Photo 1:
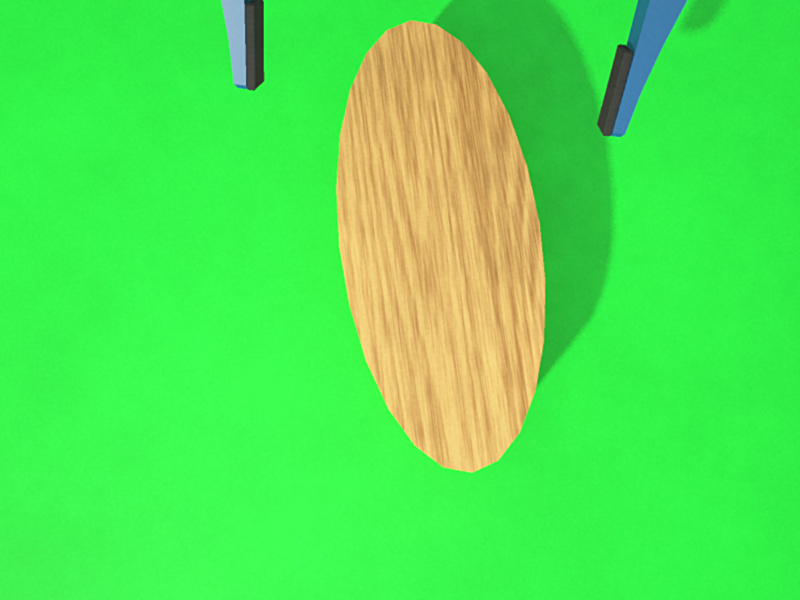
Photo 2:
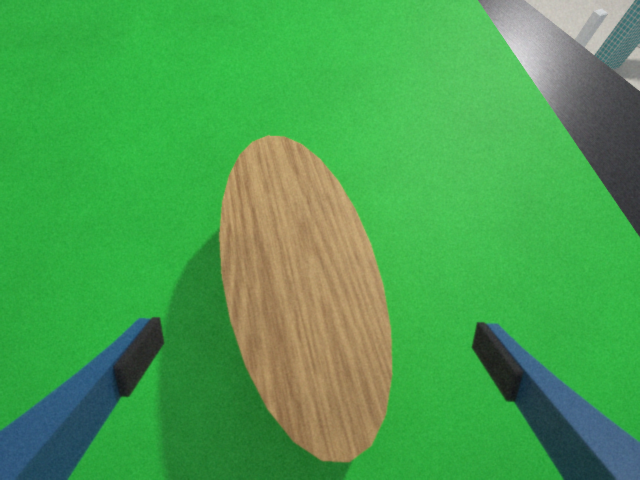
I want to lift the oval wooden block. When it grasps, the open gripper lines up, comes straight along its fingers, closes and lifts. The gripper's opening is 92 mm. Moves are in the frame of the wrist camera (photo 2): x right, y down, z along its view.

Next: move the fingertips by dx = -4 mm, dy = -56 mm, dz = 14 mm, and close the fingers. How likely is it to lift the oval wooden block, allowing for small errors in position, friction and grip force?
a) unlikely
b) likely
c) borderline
a
